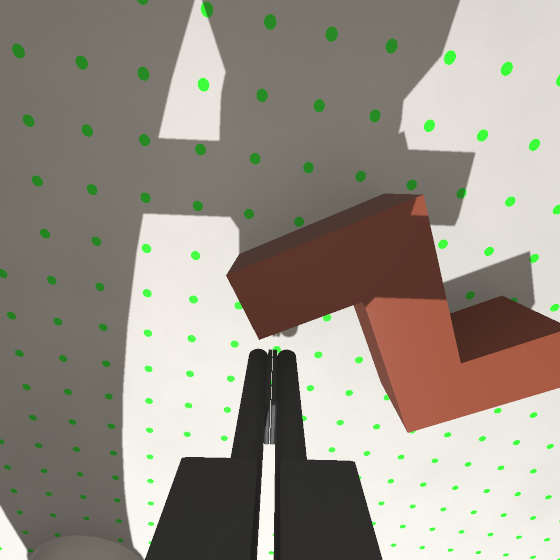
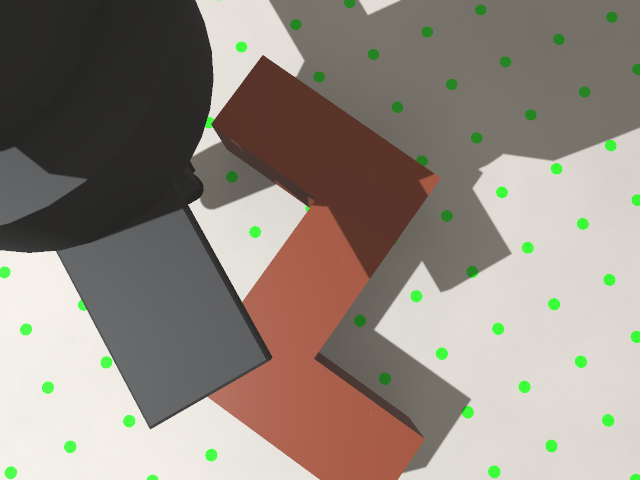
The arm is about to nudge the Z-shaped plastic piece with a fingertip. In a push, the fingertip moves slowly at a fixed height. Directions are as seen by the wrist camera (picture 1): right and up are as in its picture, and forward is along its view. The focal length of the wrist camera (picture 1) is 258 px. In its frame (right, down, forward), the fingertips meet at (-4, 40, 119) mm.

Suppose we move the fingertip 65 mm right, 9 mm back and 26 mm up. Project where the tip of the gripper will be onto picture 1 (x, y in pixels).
(423, 311)

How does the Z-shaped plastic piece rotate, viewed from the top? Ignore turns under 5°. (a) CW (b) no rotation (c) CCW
b

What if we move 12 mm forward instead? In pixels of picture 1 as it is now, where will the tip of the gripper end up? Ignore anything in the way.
(272, 357)
